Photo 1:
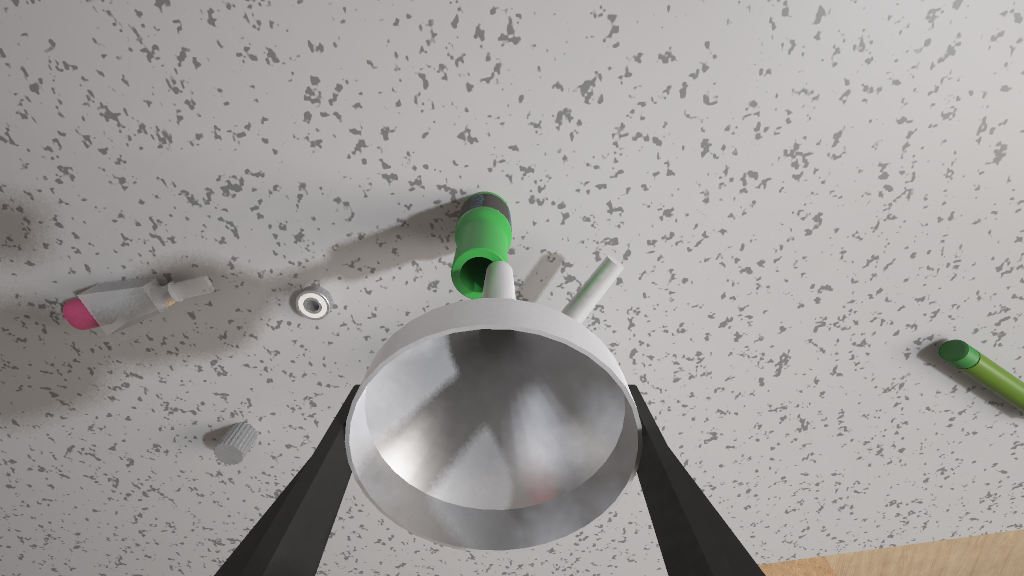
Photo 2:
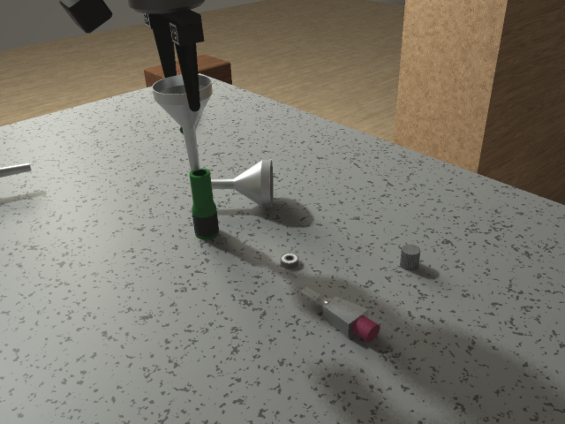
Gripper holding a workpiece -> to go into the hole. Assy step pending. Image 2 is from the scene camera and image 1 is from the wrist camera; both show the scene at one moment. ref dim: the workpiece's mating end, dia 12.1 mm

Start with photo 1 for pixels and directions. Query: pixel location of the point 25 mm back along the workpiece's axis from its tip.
[498, 303]
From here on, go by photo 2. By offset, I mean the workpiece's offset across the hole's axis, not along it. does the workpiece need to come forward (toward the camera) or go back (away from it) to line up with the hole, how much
forward, 6 mm
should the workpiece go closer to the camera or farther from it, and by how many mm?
closer to the camera, 6 mm
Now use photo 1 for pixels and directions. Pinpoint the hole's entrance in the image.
[479, 275]
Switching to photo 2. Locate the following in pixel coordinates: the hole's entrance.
[199, 172]
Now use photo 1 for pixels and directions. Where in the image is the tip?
[499, 273]
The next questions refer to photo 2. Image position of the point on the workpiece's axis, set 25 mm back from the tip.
[191, 146]
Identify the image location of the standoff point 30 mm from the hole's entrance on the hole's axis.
[196, 145]
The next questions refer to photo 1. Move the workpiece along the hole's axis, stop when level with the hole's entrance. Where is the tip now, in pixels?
[499, 271]
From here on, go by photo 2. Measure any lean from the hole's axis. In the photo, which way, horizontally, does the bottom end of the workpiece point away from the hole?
Right
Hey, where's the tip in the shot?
[195, 168]
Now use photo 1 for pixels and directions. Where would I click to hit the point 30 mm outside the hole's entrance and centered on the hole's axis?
[475, 315]
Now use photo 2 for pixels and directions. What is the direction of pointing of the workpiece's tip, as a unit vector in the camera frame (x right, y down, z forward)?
[0.05, 0.84, 0.54]
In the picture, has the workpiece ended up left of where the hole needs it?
Yes
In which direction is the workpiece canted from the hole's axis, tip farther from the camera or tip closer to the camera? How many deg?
1.2° farther
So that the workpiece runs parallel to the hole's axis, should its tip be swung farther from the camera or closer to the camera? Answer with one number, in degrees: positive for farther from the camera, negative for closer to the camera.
-1.2
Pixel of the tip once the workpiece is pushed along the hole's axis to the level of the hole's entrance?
[195, 170]
